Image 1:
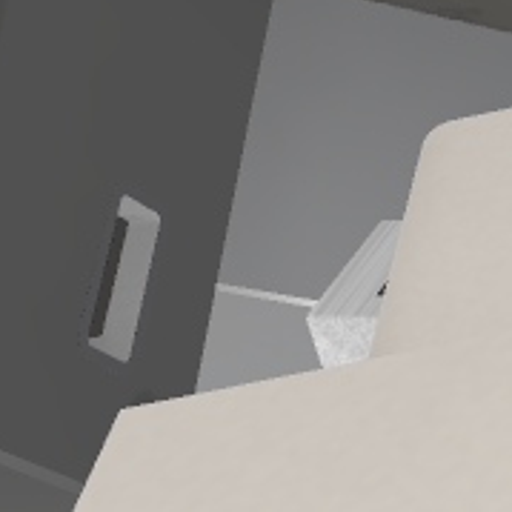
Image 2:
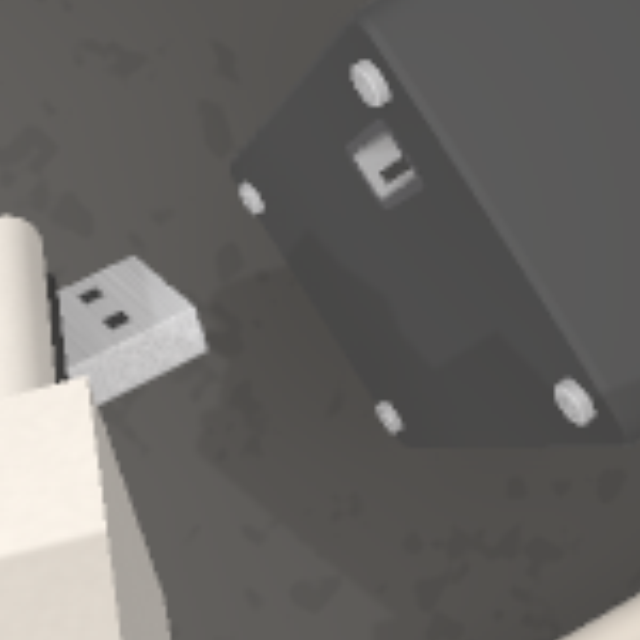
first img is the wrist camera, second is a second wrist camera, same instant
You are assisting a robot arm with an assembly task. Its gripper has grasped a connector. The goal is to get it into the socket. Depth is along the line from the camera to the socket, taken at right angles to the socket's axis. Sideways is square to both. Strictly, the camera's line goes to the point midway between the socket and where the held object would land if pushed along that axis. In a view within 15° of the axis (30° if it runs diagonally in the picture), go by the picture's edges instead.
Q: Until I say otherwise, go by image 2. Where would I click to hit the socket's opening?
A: (383, 165)
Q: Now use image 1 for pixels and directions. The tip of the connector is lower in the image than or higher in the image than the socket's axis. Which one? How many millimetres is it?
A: Lower, 4.1 mm
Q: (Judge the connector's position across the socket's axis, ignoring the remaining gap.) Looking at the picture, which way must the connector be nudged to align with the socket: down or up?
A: Up
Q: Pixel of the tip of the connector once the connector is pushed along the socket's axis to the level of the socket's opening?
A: (112, 332)
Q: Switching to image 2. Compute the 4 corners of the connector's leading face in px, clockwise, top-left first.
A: (134, 253), (196, 305), (209, 350), (147, 296)
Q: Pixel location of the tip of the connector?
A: (170, 300)
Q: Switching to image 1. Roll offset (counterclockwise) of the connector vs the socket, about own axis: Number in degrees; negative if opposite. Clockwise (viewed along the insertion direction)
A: -34
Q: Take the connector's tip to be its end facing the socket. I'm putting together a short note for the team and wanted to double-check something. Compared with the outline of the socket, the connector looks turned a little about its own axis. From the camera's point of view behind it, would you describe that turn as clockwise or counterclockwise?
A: Clockwise
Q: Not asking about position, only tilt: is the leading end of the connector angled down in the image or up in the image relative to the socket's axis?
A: Up
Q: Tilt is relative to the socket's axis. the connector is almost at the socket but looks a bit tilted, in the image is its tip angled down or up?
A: its tip is angled up.
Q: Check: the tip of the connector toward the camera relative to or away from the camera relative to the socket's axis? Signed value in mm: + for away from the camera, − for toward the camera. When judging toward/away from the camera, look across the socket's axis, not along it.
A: -1.9
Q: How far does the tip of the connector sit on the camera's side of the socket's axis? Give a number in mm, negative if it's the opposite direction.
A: 1.9
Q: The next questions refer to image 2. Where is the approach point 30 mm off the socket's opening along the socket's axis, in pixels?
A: (97, 346)
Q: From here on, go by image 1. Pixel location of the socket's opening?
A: (125, 277)
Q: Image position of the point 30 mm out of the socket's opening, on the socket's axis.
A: (433, 218)
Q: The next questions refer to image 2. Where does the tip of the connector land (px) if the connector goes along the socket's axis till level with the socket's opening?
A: (395, 156)
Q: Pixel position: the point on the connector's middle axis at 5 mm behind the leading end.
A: (118, 326)
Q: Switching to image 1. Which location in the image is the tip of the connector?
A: (351, 291)
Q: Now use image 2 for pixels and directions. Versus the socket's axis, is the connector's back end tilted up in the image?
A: Yes
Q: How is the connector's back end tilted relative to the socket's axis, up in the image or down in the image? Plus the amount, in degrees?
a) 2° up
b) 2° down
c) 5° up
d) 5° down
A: c
